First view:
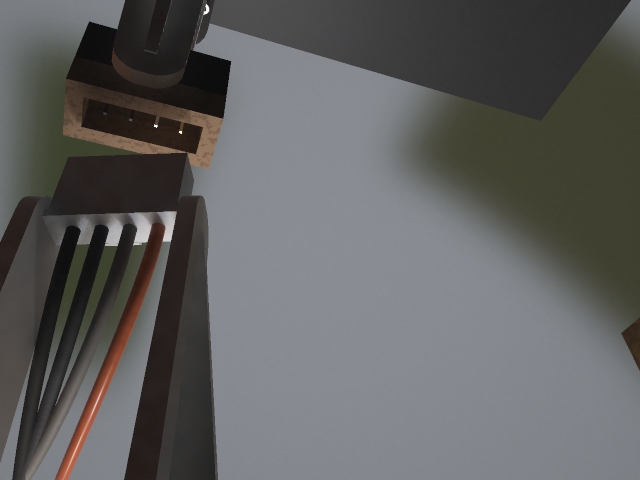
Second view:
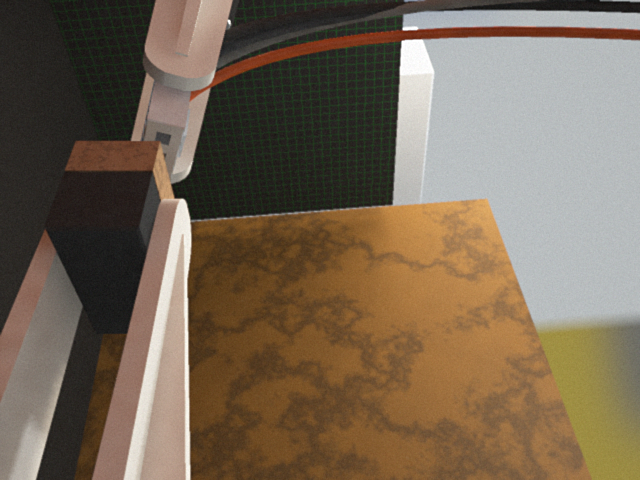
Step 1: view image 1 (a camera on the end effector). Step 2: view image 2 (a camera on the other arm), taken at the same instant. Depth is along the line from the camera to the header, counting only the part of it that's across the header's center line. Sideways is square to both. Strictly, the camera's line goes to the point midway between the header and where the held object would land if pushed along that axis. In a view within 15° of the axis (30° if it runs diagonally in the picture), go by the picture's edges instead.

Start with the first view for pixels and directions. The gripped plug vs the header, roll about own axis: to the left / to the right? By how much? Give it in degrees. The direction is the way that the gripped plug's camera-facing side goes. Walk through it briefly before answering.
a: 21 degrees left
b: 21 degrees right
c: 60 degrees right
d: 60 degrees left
Across its leading end, its midline runs from (74,170) to (190,166)
Matched to the header, that would run from (71,153) to (190,181)
So it's rolled about 21° to the left
Answer: a
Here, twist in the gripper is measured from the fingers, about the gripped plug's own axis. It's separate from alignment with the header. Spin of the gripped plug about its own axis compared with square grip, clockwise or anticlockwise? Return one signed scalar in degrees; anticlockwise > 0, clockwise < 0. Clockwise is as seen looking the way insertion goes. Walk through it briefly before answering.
Across its leading end, its midline runs from (74,170) to (190,166)
Square in the fingers, that would run from (73,168) to (191,167)
So it's rolled about 2° anticlockwise
Answer: 2
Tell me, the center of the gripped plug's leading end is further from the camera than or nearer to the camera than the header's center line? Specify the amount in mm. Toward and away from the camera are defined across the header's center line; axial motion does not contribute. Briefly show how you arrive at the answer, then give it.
The first view: leading end at (132,168), header at (142,127)
The second view: leading end at (155,165), header at (136,201)
Let g be the gap along the axis, d the offset away from the first view's camera, and s the offset to the right in the first view
s ≈ 0.2 mm
In the first view it looks 9.7 mm out along the axis: 0.67 g + 0.74 d = 9.7
In the second view it looks 2.2 mm across the axis (right is positive): 0.91 d + 0.42 s = 2.2
Solving: g = 11.9 mm, d = 2.3 mm
Answer: further, 2.3 mm
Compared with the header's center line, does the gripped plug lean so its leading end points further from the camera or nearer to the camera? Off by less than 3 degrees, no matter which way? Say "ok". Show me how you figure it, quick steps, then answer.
If it were straight, the gripped plug would be seen about 45° from end-on
It's seen about 43° from end-on
Its rear end leans 45 - 43 = 2° nearer to the camera, so its leading end points further from the camera
Answer: ok
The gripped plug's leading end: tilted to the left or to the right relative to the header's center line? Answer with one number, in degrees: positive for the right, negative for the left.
1
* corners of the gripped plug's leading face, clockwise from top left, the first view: (68,156), (187,151), (194,179), (80,183)
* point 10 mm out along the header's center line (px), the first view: (134,155)
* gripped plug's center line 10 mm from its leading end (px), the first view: (124,198)
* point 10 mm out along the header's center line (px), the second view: (144,171)
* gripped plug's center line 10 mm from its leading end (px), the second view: (160,138)
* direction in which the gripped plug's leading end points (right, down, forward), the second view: [0.04, 0.76, -0.64]
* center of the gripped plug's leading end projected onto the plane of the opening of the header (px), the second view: (147,202)
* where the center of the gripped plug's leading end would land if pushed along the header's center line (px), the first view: (141,134)
